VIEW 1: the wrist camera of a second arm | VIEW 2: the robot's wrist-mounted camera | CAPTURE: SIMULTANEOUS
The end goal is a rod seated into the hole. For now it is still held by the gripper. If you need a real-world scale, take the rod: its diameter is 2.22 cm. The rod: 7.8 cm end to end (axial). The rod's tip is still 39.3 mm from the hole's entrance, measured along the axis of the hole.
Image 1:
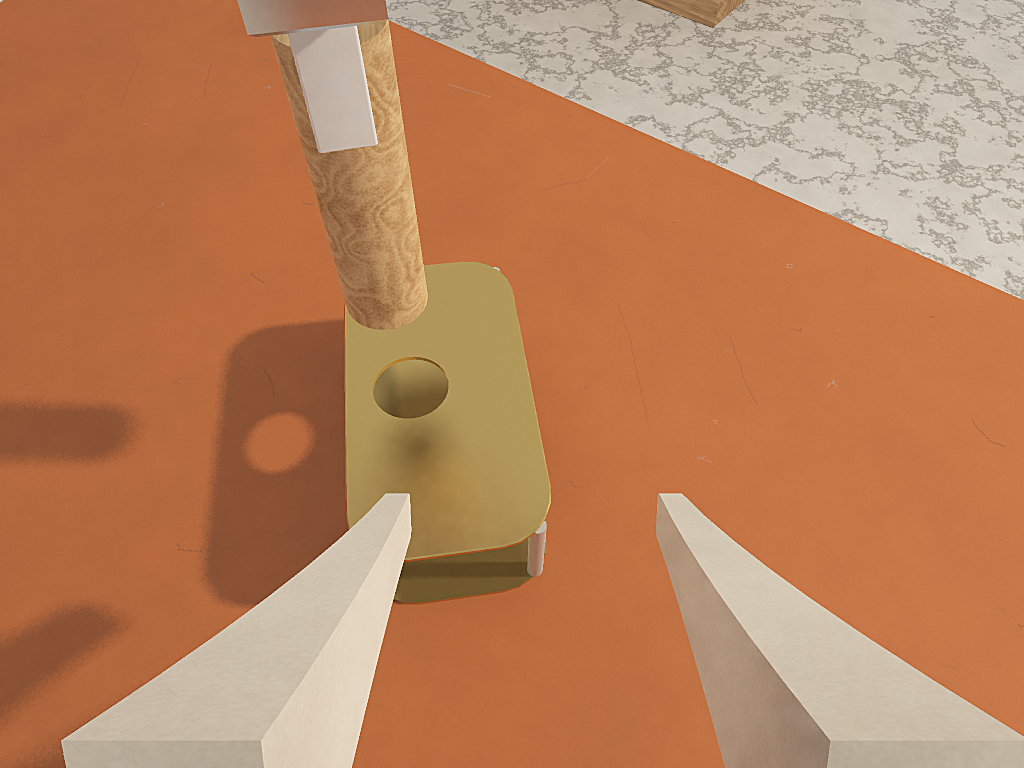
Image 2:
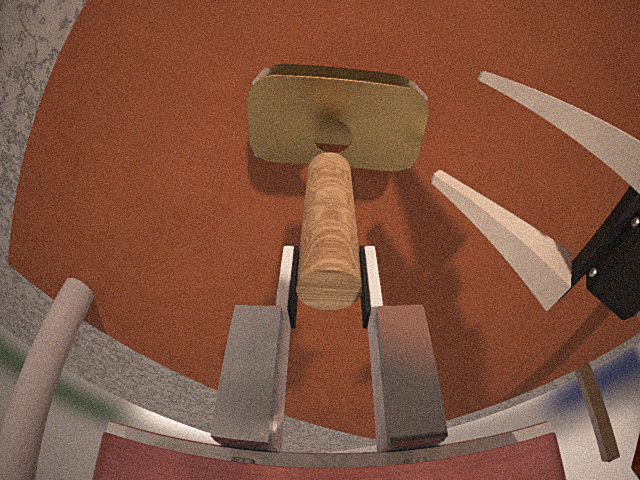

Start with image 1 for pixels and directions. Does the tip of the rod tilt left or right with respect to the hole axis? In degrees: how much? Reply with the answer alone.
0°
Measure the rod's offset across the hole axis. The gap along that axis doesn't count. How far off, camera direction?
2.4 mm too far from the camera.
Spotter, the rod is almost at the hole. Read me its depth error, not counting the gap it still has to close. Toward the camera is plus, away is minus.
-2.4 mm
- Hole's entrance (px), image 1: (410, 386)
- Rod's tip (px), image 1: (387, 298)
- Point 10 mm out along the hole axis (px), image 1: (407, 367)
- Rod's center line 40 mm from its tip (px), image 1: (362, 181)
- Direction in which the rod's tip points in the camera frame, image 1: [-0.01, 0.58, 0.81]
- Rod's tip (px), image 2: (329, 171)
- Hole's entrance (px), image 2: (333, 137)
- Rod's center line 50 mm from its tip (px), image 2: (329, 235)
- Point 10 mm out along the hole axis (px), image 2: (333, 144)
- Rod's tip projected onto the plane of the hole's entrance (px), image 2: (329, 140)
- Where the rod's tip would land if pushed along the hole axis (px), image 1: (404, 381)
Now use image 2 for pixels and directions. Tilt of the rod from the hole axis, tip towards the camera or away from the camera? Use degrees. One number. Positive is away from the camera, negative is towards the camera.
0
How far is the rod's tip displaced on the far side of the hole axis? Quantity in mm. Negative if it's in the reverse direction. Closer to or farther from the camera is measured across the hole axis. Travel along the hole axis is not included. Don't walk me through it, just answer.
+1.7
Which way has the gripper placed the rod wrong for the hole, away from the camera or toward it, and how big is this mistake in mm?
Away from the camera, 1.7 mm.
